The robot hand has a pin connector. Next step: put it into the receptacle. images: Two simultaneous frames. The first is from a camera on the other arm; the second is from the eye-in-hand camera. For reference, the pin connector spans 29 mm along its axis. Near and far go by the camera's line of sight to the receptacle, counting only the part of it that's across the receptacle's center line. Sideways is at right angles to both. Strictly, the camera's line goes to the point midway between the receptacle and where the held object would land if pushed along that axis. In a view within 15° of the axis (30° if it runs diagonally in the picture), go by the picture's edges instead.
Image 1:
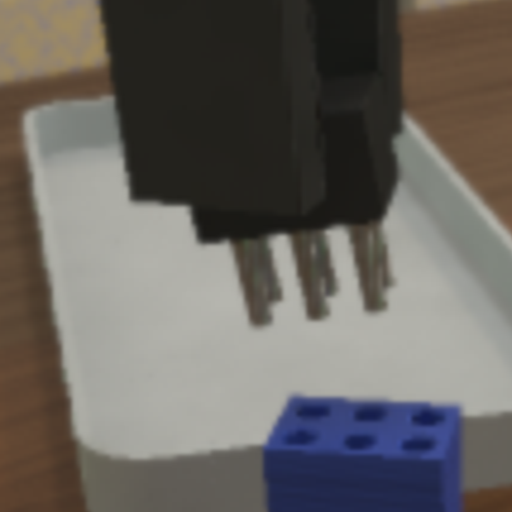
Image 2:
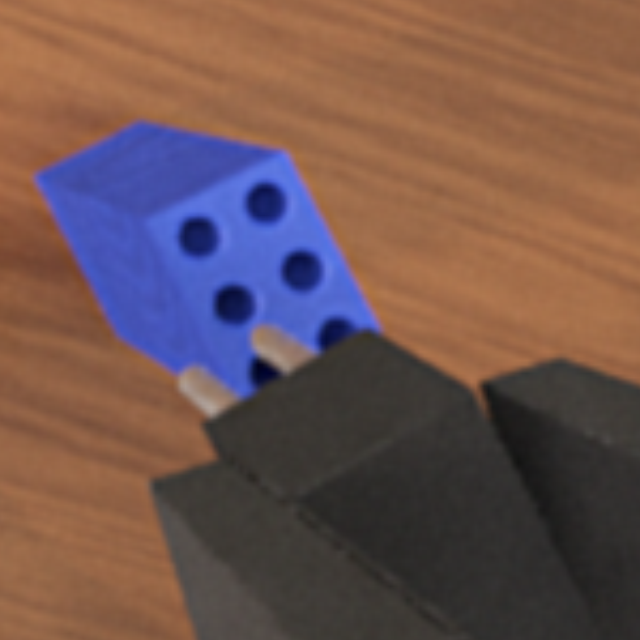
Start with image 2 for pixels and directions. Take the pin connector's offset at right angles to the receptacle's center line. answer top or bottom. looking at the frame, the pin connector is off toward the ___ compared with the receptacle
bottom
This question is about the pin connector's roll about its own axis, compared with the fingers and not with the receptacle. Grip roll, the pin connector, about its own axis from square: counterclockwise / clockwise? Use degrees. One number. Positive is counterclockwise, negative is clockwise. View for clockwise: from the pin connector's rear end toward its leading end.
13.2
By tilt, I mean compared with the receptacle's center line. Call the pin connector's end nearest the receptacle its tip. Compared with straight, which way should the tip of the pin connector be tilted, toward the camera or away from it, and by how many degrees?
Away from the camera, 8.0°
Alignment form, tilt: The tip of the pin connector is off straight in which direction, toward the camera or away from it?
The tip is off straight by 8.0° toward the camera.
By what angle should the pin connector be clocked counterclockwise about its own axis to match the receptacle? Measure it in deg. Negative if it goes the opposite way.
-3.3
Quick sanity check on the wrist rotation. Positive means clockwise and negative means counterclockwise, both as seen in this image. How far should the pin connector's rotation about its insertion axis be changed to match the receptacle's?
3.3°
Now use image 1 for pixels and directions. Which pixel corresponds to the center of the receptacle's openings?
(364, 426)
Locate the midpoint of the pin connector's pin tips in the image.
(323, 304)
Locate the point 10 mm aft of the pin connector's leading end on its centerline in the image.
(307, 236)
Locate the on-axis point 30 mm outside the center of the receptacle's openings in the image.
(354, 215)
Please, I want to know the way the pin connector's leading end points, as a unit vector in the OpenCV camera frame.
[0.16, 0.86, 0.48]
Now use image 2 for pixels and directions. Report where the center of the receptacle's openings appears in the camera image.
(271, 288)
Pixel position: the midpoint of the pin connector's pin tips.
(268, 428)
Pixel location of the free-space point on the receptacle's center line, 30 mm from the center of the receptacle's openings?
(418, 351)
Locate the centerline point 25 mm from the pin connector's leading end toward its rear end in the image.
(424, 553)
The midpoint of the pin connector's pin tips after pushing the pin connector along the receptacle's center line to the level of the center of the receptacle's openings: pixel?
(216, 394)
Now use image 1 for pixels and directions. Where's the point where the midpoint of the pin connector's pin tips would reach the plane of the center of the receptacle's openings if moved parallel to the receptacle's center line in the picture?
(328, 390)
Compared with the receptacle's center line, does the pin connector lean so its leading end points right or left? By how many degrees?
right, 9.1°
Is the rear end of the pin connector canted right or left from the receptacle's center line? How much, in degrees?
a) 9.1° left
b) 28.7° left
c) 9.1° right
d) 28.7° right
a
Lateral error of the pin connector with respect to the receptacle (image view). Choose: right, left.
Left
